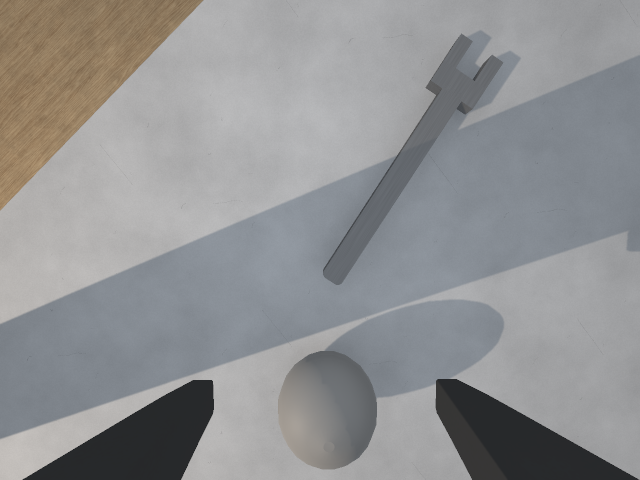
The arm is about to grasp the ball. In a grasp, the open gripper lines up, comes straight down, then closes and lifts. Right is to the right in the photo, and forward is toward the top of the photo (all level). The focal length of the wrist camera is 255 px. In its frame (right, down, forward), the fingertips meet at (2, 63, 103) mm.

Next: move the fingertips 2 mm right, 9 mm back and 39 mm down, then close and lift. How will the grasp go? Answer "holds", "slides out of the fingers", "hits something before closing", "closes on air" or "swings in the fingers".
slides out of the fingers

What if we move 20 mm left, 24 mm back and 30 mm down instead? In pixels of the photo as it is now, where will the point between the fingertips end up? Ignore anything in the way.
(286, 398)

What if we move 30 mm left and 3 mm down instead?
(252, 390)
